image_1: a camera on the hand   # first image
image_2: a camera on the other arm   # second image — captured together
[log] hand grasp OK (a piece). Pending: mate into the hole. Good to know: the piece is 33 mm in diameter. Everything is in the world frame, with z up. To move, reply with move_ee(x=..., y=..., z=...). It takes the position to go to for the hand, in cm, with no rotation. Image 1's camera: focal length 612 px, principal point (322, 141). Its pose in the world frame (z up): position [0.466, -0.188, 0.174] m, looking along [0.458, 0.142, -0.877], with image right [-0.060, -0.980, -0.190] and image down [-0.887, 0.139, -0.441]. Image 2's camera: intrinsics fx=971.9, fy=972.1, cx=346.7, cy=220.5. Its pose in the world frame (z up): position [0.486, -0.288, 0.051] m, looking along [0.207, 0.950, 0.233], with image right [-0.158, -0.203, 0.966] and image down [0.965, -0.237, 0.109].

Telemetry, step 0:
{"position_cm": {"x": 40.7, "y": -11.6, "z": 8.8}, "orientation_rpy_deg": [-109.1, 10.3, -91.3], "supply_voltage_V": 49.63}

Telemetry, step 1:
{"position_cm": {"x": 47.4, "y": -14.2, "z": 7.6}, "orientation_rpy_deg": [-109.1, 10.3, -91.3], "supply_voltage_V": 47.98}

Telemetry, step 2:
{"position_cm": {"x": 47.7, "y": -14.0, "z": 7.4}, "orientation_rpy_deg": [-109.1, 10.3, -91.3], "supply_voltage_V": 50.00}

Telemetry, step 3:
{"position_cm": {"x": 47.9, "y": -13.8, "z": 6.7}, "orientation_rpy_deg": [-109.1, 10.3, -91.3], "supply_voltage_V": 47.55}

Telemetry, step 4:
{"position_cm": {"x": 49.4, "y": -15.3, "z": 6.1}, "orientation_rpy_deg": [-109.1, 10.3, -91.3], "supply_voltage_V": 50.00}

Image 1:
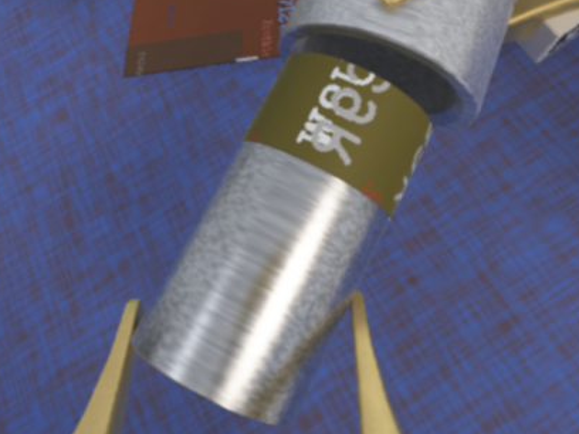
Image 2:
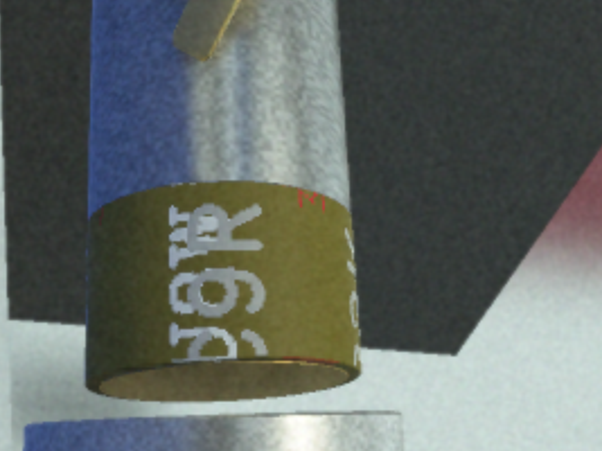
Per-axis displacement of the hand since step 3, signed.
{"x": 1.5, "y": -1.5, "z": -0.6}
